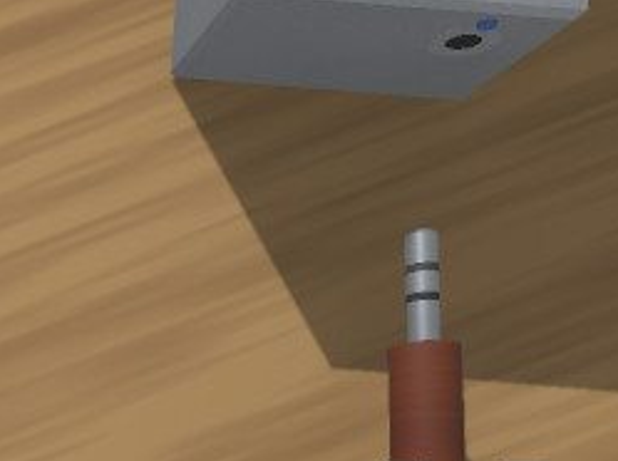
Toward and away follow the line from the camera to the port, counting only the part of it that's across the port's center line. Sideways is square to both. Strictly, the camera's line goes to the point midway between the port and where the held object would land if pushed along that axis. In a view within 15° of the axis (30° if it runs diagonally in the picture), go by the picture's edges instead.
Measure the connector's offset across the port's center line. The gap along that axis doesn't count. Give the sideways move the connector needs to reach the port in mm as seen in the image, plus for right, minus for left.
+3 mm
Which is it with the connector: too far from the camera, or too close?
Too far from the camera, 7 mm.
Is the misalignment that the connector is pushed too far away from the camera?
Yes
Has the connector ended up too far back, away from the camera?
Yes
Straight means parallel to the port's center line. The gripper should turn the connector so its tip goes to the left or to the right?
So the tip goes to the right.
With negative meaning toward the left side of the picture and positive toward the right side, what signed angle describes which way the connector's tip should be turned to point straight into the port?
+4°
